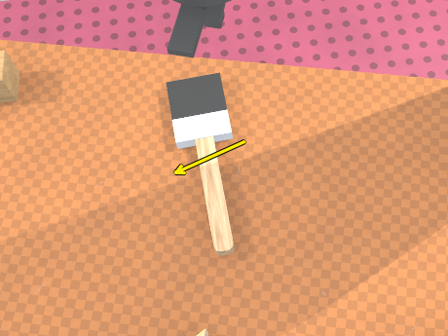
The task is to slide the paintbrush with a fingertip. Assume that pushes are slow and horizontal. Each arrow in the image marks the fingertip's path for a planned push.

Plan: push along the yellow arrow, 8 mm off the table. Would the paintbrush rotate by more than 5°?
Yes.
